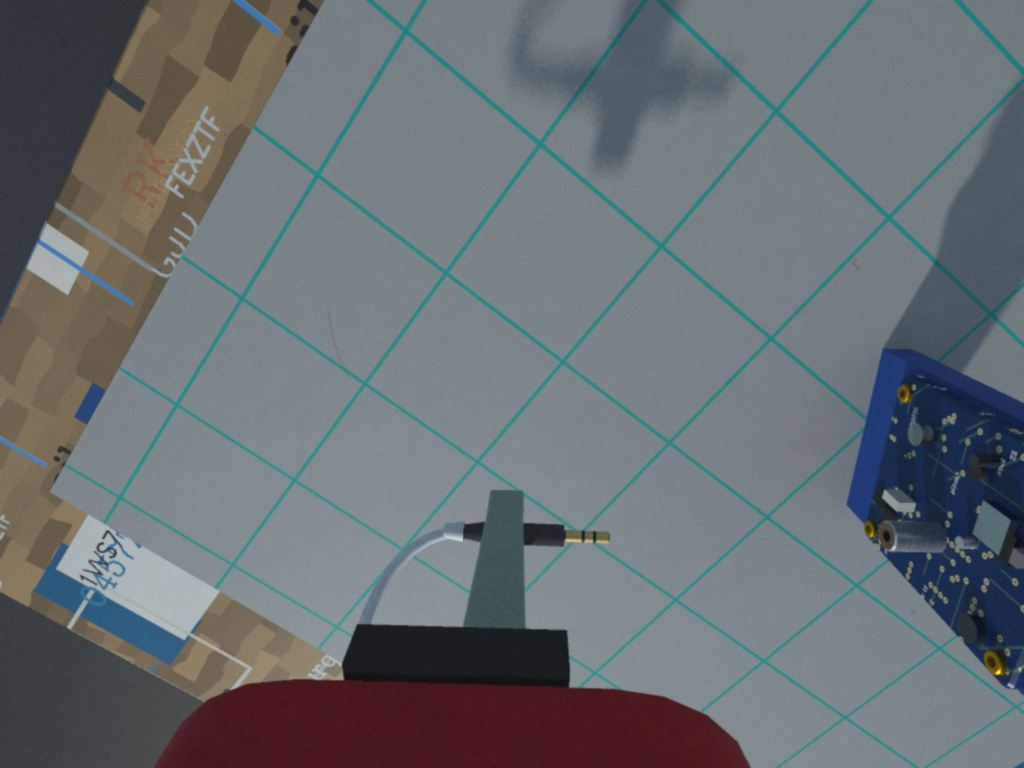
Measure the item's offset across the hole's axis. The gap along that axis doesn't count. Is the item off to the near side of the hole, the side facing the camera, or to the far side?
near
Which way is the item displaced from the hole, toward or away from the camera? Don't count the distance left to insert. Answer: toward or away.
toward
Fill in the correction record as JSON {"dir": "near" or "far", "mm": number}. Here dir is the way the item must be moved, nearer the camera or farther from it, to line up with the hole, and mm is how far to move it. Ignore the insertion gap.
{"dir": "far", "mm": 3.0}
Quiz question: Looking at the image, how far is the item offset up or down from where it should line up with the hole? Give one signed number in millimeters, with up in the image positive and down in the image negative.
-2.5 mm
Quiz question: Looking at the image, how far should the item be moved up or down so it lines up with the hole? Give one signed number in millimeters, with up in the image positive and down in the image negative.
+2.5 mm
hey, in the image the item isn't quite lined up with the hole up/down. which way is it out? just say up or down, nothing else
down
